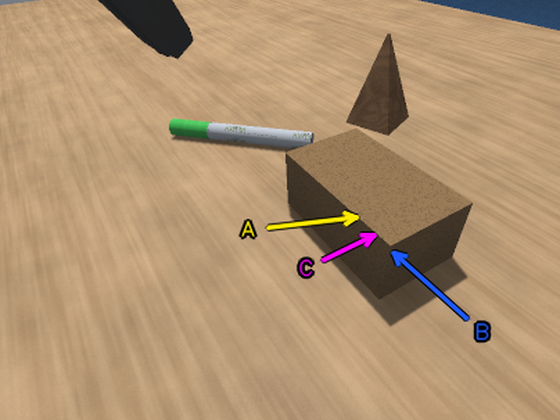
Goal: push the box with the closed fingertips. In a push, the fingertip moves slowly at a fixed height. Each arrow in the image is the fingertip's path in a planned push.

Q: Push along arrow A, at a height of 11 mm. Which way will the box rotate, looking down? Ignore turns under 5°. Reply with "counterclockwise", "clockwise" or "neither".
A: neither
